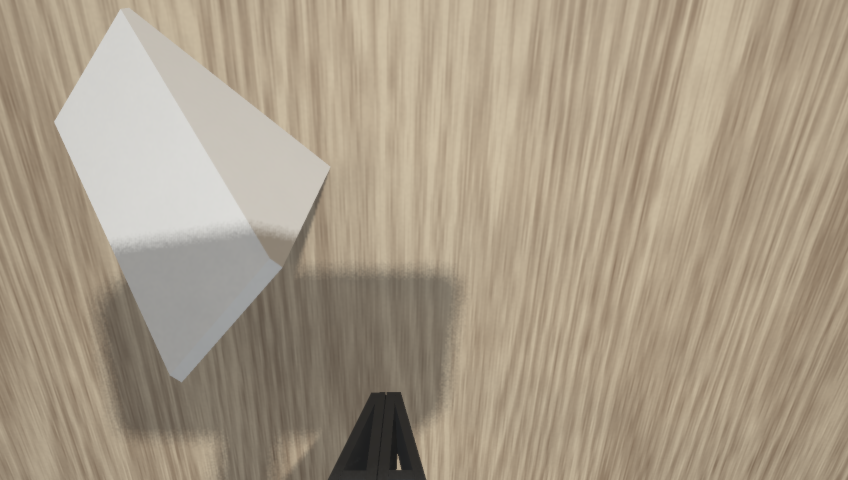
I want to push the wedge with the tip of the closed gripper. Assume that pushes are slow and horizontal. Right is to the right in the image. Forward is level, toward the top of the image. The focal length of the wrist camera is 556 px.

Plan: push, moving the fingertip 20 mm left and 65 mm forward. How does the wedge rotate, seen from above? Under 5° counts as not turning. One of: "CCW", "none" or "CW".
CCW

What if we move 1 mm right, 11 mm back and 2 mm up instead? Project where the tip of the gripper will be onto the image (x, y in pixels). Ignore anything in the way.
(394, 461)

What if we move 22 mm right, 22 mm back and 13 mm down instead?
(479, 446)

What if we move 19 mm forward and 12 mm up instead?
(380, 388)
